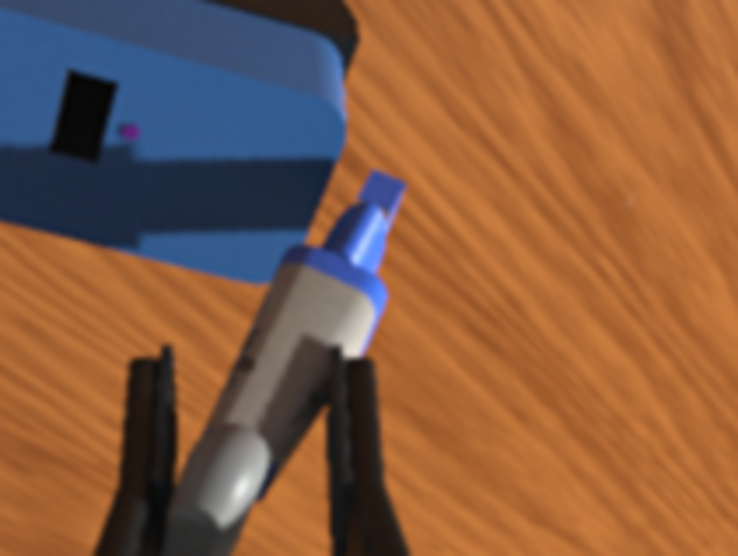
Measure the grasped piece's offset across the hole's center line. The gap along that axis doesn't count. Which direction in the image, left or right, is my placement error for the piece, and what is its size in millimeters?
Right, 36 mm
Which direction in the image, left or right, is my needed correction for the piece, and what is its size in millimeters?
Left, 36 mm
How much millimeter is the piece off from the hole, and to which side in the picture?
36 mm to the right
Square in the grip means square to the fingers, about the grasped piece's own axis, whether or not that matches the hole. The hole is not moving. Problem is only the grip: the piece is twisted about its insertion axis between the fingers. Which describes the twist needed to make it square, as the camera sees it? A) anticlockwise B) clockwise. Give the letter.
A
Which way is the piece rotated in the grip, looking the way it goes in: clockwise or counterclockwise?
clockwise
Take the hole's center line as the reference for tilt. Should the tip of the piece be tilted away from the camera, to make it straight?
Yes
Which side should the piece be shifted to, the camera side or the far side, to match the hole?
The camera side, 9 mm.
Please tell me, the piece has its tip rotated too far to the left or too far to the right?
Too far to the right.
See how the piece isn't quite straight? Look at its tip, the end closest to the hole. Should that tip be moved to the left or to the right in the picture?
Left
